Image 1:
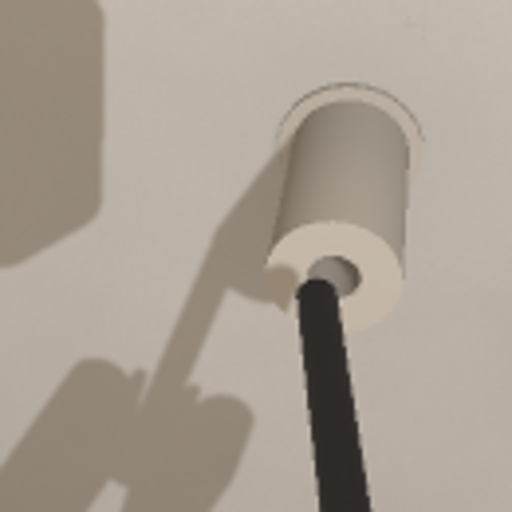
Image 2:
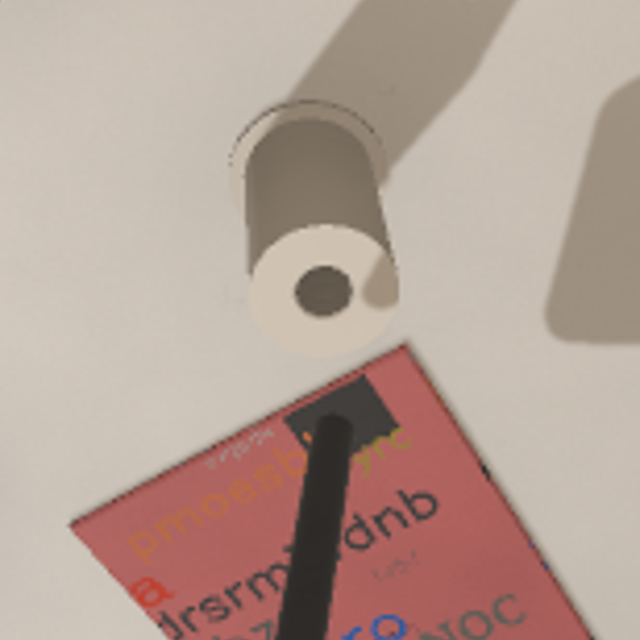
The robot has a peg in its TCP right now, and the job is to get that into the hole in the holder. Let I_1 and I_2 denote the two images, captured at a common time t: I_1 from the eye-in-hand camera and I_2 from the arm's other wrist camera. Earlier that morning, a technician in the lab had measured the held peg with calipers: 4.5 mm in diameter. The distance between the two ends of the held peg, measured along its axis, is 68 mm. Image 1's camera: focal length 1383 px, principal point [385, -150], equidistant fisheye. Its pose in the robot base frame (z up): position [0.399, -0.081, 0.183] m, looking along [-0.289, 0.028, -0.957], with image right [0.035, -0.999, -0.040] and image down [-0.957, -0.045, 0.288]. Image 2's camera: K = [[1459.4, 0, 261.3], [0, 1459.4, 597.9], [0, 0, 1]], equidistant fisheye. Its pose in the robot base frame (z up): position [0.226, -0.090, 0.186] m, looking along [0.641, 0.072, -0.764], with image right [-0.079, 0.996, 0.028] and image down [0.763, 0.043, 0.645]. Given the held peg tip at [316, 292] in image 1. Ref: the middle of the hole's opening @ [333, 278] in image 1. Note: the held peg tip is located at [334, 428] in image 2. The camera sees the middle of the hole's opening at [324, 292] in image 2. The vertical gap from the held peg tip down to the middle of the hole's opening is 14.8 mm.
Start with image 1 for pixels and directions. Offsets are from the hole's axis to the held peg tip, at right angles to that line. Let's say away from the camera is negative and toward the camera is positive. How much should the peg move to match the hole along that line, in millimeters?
-8.2 mm
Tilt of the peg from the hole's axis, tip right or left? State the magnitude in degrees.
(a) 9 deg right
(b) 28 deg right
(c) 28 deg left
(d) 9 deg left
d
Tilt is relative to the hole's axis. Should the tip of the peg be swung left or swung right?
It should be swung right.
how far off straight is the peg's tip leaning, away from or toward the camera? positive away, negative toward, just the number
+2°
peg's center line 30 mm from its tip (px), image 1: [340, 471]
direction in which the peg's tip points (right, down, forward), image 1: [-0.12, -0.27, 0.95]
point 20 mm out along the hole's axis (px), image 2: [337, 387]
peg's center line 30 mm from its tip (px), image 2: [304, 613]
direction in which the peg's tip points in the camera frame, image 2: [0.13, -0.64, 0.75]
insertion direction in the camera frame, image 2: [-0.03, -0.64, 0.76]
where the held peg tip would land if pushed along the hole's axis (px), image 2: [325, 357]
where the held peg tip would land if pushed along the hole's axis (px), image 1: [326, 221]
